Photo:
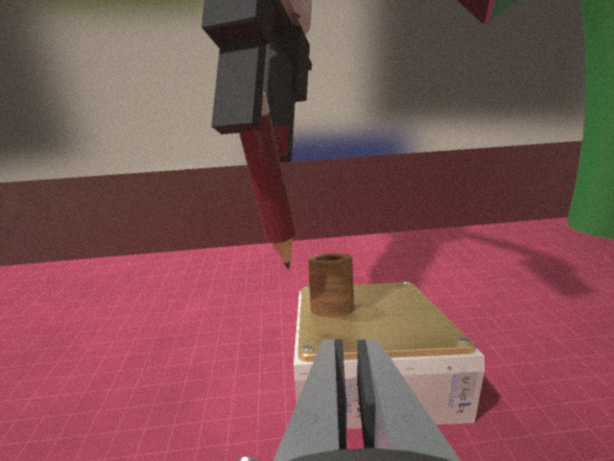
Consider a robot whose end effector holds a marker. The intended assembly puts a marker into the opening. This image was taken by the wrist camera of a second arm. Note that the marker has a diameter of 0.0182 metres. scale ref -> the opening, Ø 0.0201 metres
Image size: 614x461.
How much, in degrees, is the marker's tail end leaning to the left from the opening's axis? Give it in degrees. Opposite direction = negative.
7
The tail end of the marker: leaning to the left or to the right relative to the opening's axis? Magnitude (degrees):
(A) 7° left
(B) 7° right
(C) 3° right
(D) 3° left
A
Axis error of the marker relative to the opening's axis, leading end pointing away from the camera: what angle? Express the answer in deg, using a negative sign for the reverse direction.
20
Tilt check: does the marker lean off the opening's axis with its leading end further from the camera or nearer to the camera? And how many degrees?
20° further
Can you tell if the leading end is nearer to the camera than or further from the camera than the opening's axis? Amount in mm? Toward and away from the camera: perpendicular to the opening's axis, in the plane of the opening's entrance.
Hard to tell from this view: probably between 38.0 mm nearer and 24.0 mm nearer. I'd look again from closer, or from another side.
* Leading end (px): (288, 268)
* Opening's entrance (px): (330, 257)
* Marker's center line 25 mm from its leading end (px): (280, 234)
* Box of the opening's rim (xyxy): [316, 254, 344, 260]
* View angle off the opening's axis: 78°
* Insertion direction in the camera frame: [0.05, 0.99, 0.13]
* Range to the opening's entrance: 26.3 cm
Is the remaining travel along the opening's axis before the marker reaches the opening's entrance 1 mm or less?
Yes
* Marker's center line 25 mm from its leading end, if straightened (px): (286, 229)
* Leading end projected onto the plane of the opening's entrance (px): (288, 268)
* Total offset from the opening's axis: 40.2 mm
